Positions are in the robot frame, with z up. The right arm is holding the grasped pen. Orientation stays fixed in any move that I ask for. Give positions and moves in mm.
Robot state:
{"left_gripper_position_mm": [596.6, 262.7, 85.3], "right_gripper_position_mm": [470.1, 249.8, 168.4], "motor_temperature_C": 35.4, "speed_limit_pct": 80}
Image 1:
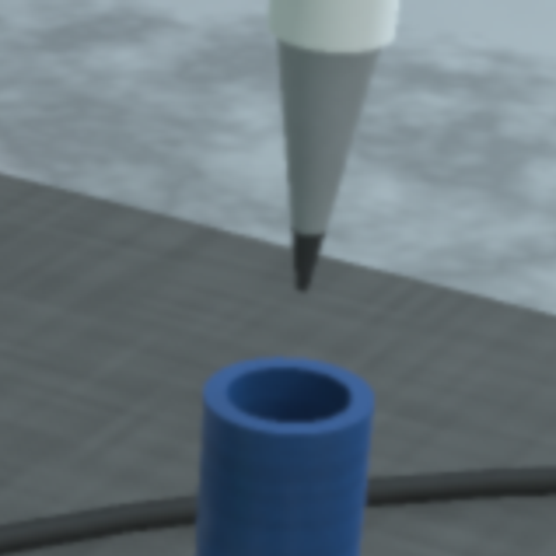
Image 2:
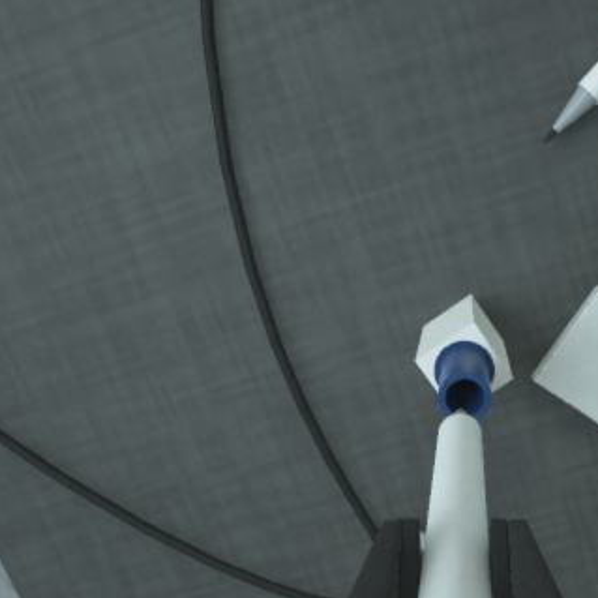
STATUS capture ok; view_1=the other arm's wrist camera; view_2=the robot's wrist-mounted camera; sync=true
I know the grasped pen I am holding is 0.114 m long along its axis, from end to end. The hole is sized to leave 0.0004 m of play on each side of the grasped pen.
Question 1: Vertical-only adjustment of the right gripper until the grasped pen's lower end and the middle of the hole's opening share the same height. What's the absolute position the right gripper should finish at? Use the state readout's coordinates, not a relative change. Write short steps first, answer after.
Now at [470.1, 249.8, 168.4]
Move by [0.0, 0.0, -8.4]
x: 470.1 + 0.0 = 470.1
y: 249.8 + 0.0 = 249.8
z: 168.4 - 8.4 = 160.0
Answer: [470.1, 249.8, 160.0]
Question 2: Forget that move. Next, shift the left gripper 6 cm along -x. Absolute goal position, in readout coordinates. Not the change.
[536.6, 262.7, 85.3]
